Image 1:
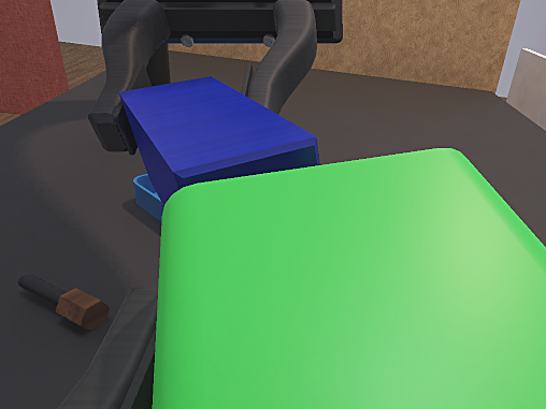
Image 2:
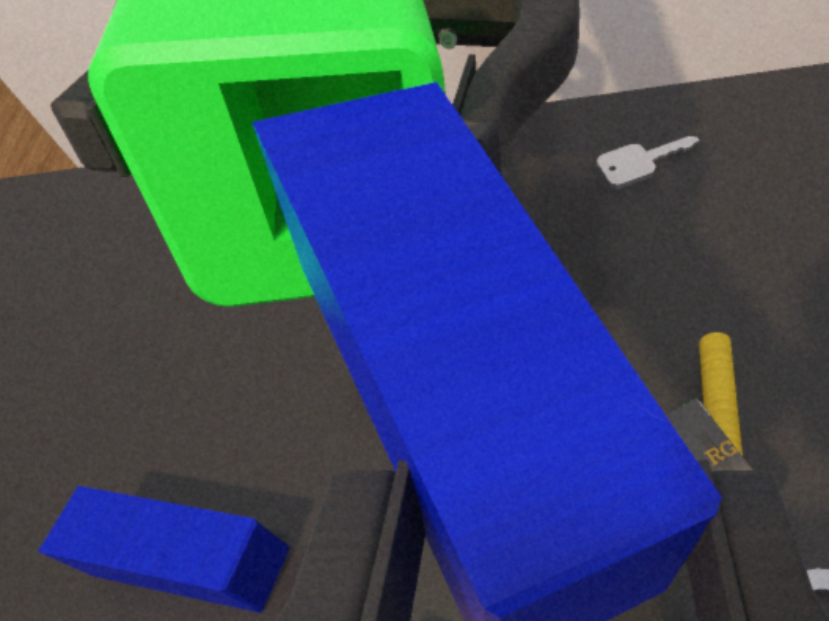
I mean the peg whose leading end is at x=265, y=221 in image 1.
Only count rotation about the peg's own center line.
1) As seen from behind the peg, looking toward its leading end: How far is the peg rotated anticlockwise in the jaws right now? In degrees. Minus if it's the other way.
-5
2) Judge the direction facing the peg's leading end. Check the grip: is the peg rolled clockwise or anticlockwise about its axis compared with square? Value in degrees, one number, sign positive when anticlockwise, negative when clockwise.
5
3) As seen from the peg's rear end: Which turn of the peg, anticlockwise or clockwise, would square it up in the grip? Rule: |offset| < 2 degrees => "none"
Anticlockwise
